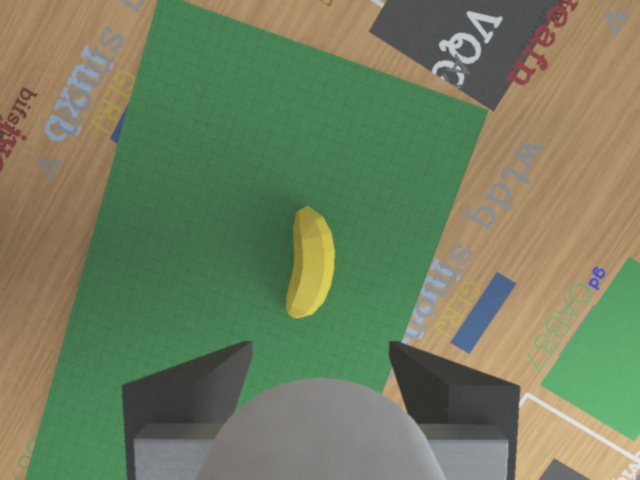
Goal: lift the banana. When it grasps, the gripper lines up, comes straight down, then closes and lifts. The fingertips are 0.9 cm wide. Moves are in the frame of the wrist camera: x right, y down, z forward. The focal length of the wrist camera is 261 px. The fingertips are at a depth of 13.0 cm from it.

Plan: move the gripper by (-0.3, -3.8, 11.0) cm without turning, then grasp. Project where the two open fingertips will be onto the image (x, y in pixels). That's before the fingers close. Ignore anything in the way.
(280, 258) and (354, 258)

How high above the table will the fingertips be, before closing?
0.6 cm

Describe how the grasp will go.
It's held firmly, and lifts cleanly.
